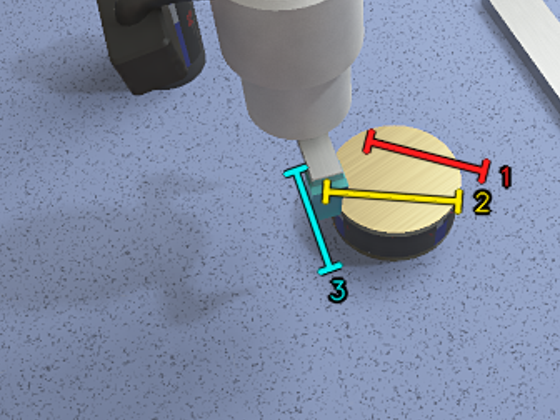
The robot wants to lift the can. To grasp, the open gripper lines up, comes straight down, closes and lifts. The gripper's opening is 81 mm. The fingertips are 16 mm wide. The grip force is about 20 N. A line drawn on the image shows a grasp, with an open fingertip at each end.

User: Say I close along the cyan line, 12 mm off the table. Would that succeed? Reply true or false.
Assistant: false
